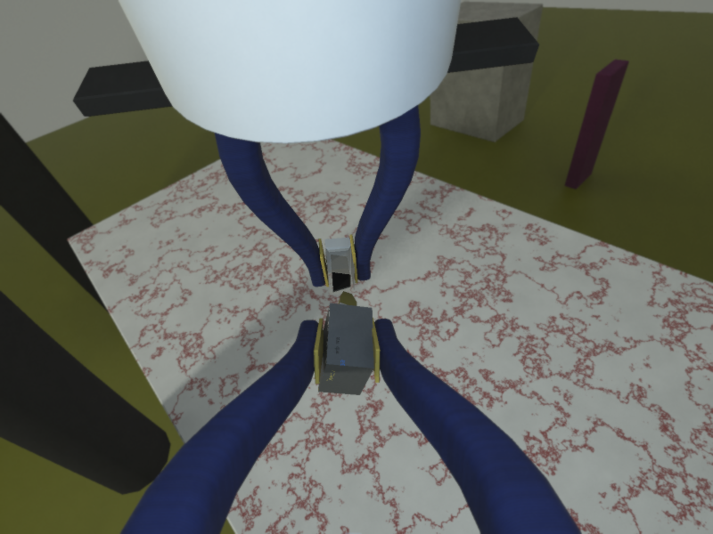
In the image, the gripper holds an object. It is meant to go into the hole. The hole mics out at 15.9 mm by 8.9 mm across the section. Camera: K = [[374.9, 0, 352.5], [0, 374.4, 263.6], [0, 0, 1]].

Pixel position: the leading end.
(346, 296)
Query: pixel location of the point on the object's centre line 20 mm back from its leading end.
(345, 336)
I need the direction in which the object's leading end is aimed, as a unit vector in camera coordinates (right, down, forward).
[0.01, -0.76, 0.65]
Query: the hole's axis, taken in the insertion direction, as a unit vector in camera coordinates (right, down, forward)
[-0.12, -0.75, 0.65]
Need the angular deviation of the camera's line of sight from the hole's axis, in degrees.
52
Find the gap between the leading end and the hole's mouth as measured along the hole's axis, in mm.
26
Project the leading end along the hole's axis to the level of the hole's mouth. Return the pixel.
(340, 252)
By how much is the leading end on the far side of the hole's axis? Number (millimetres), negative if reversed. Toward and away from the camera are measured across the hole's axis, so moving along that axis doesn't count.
-23
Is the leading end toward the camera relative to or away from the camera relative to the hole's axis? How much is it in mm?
23 mm toward
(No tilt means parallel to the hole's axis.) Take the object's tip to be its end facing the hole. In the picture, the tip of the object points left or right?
right
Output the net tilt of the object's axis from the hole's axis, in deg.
8
